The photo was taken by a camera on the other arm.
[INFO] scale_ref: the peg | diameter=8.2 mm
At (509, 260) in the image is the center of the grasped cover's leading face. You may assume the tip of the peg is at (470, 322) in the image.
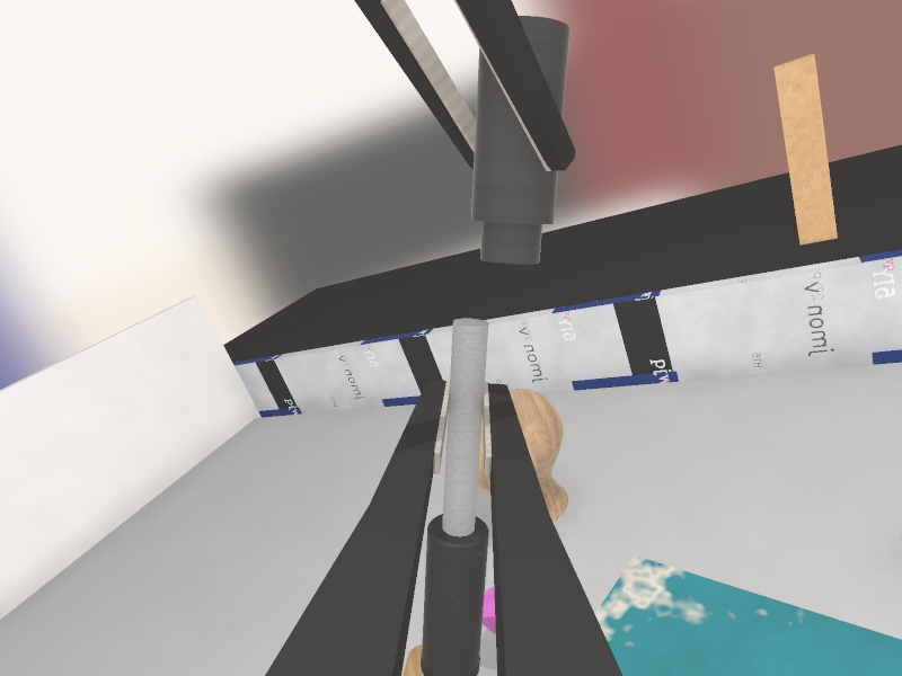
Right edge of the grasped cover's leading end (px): (539, 262)
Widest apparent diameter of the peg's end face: 36 px
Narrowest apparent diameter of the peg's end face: 8 px
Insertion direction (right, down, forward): [-0.05, 0.97, 0.25]
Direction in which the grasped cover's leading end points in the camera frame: [-0.04, 0.97, 0.25]
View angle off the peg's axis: 78°
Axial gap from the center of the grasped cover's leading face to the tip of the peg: 13.8 mm
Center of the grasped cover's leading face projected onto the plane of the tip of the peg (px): (505, 318)

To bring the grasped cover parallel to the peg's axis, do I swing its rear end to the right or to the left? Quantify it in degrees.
1° right

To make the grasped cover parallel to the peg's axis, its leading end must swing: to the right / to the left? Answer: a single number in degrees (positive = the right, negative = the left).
-1

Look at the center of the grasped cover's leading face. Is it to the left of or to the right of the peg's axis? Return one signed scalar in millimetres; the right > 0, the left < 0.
8.0

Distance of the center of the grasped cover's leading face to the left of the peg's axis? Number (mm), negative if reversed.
-8.0

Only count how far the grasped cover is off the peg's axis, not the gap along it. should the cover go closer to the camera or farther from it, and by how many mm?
closer to the camera, 6.9 mm
